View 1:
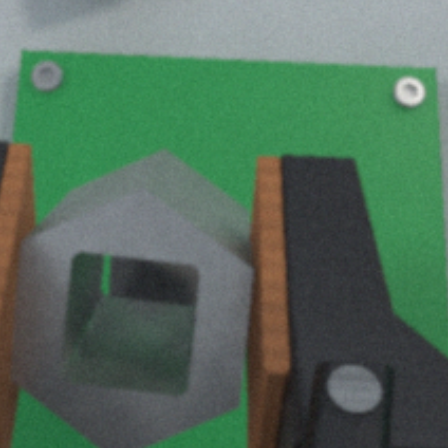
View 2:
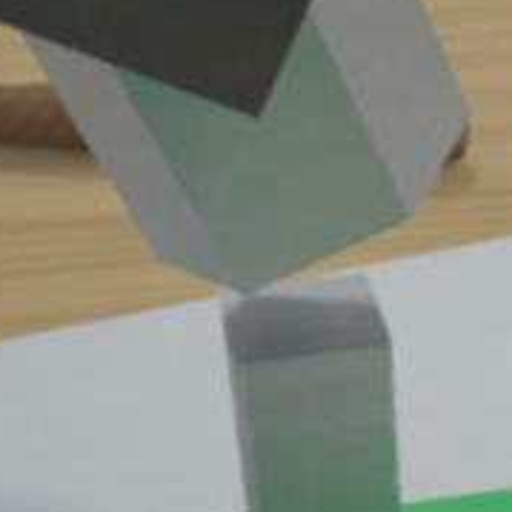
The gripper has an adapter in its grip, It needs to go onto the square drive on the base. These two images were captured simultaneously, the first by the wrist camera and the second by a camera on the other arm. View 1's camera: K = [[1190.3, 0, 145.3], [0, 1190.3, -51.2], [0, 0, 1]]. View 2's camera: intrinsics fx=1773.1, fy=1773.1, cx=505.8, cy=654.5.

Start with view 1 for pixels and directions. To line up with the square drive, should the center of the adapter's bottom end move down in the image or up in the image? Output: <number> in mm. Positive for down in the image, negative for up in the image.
1.8
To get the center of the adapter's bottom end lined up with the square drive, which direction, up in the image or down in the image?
down
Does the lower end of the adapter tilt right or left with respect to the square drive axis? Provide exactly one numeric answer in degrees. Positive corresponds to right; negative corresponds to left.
4
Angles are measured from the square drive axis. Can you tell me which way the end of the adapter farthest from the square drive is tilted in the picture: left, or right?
Left
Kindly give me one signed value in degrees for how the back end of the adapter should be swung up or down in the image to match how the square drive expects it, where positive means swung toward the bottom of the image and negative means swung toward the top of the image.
-21°
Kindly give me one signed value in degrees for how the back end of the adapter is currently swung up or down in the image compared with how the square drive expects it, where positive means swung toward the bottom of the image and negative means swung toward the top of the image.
+21°
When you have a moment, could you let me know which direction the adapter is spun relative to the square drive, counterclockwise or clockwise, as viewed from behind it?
Clockwise
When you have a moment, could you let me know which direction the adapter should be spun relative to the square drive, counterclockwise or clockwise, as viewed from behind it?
Counterclockwise
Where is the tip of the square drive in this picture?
[154, 279]
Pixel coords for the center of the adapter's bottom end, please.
[154, 251]
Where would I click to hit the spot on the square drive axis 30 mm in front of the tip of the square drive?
[152, 235]
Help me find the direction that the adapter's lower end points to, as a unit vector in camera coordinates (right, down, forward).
[0.08, 0.06, 1.00]
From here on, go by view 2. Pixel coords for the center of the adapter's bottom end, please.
[315, 192]
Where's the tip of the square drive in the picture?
[303, 316]
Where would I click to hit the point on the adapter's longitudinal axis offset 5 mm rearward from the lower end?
[286, 137]
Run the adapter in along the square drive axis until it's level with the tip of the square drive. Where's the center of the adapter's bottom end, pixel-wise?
[325, 314]
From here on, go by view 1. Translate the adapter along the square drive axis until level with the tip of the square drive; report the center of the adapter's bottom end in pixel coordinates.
[155, 266]
